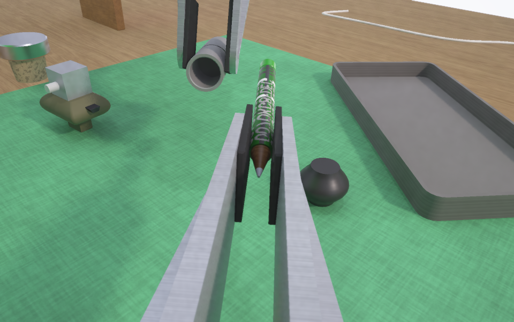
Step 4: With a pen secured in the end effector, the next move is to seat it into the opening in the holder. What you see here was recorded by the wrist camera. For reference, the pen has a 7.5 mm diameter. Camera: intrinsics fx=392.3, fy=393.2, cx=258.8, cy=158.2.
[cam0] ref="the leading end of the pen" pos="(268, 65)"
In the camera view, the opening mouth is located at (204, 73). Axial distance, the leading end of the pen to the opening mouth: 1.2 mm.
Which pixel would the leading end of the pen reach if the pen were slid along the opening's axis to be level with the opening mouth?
(268, 65)

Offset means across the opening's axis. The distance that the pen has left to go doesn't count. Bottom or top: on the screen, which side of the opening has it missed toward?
top

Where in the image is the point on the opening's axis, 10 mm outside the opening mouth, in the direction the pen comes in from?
(201, 78)

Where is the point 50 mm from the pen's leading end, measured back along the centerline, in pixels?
(263, 117)

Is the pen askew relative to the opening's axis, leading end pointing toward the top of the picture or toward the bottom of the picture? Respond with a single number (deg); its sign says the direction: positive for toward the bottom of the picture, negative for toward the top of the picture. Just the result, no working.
-9

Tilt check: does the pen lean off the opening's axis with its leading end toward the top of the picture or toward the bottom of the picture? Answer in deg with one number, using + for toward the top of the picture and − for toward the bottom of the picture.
9
